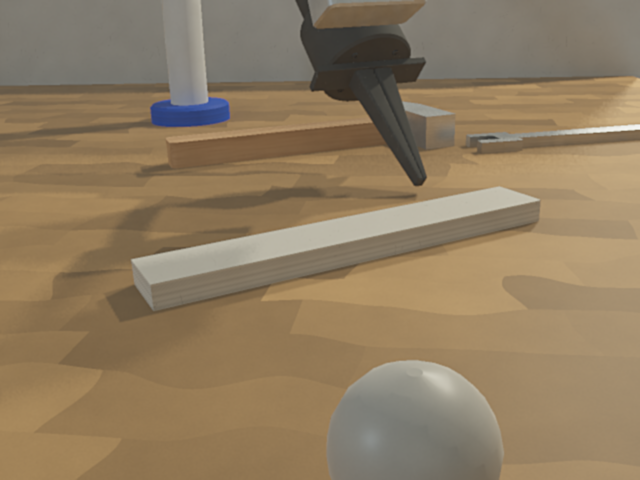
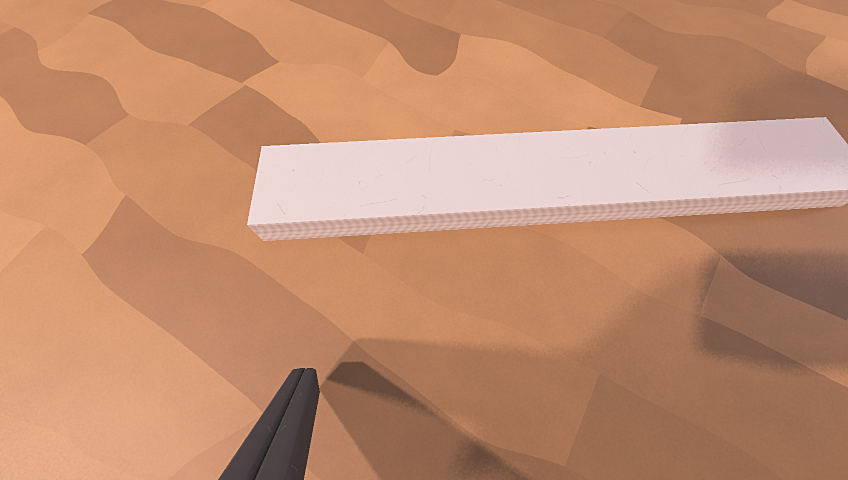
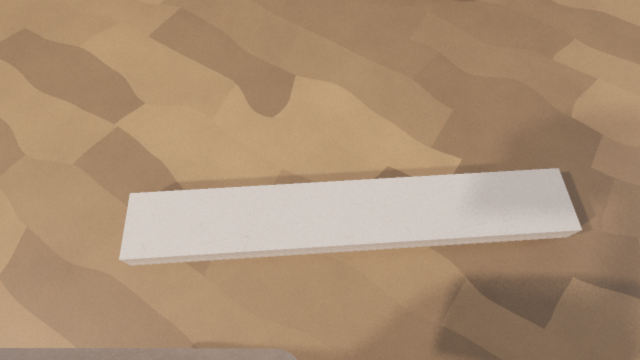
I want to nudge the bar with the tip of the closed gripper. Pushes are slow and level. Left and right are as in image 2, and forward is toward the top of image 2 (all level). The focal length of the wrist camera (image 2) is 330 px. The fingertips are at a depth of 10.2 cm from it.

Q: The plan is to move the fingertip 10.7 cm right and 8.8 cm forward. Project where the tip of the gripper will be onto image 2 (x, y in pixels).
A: (592, 152)

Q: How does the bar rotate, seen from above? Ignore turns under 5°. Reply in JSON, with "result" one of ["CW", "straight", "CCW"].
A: {"result": "straight"}
